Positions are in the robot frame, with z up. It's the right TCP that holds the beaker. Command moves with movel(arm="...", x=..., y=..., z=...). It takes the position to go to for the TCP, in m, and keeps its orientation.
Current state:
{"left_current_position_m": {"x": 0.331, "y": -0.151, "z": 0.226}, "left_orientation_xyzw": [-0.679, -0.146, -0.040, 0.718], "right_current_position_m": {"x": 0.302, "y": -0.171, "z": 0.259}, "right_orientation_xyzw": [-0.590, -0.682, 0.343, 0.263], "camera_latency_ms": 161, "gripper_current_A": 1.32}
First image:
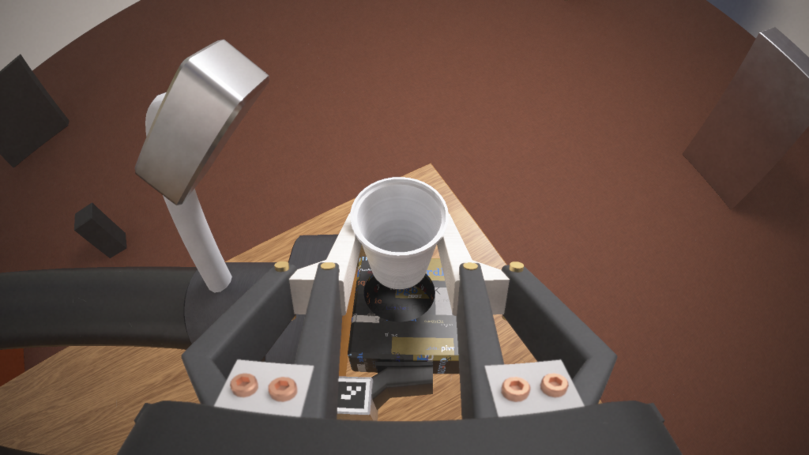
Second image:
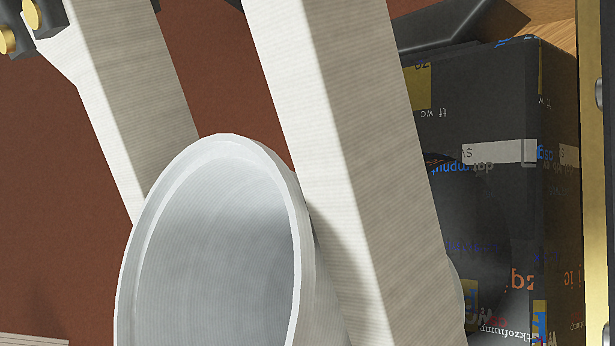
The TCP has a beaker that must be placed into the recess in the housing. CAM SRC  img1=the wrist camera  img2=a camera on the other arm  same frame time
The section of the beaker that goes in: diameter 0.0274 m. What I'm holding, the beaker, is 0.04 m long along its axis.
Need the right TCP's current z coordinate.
0.259 m

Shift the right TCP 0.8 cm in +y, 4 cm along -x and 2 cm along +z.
movel(arm="right", x=0.262, y=-0.163, z=0.279)
